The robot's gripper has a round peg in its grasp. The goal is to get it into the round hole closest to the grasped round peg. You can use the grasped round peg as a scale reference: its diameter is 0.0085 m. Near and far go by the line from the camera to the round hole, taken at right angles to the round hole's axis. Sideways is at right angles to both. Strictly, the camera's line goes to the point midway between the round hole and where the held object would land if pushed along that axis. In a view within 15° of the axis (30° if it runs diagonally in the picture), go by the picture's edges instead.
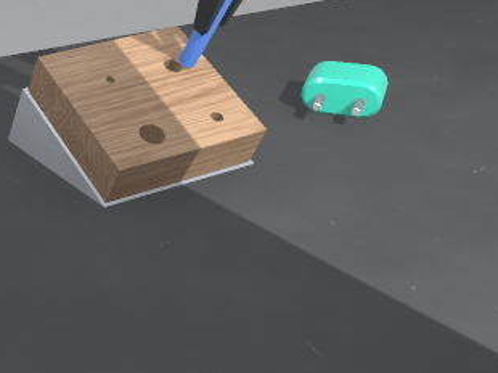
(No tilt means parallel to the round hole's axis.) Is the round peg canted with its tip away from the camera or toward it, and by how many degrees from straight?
Tip toward the camera, 8°

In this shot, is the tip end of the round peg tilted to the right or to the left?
It's tilted to the left.

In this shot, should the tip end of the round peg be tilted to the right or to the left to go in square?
It should be tilted to the right.

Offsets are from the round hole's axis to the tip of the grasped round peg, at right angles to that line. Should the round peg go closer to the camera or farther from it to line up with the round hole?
Closer

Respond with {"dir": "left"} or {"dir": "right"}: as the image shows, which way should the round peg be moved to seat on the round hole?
{"dir": "left"}

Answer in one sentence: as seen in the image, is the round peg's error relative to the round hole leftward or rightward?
Its error is rightward.

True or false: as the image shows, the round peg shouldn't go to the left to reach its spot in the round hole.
False
